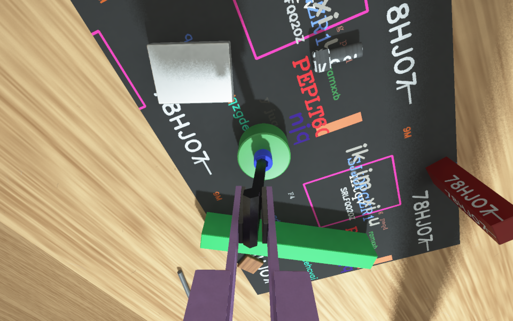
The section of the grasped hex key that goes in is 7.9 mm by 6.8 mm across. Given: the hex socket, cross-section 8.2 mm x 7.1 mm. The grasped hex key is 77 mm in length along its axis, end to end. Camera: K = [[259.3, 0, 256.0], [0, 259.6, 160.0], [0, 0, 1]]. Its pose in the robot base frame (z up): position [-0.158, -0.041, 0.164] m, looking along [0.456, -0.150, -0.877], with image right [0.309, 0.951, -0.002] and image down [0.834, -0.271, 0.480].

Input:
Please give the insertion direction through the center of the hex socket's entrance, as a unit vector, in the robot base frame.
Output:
[0.00, 0.00, -1.00]
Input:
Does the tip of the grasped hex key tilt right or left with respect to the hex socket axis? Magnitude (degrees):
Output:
Right, 5.0°
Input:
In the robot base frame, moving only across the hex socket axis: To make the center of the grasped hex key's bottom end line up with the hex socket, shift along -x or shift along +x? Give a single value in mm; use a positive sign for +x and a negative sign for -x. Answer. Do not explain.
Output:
2
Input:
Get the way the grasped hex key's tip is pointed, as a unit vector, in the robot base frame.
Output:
[0.03, 0.08, -1.00]
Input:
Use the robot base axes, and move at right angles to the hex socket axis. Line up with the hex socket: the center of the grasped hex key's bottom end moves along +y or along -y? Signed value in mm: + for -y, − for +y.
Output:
-1
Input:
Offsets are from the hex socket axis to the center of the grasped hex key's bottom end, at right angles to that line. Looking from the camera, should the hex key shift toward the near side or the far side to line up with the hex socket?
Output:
Far side
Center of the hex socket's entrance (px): [263, 163]
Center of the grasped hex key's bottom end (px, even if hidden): [261, 162]
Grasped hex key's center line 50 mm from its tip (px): [255, 206]
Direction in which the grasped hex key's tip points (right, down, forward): [0.09, -0.48, 0.87]
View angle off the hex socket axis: 29.5°
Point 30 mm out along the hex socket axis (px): [264, 186]
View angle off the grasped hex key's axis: 29.3°
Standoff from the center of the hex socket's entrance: 1 mm
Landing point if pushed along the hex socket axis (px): [261, 161]
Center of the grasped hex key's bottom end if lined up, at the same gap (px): [263, 164]
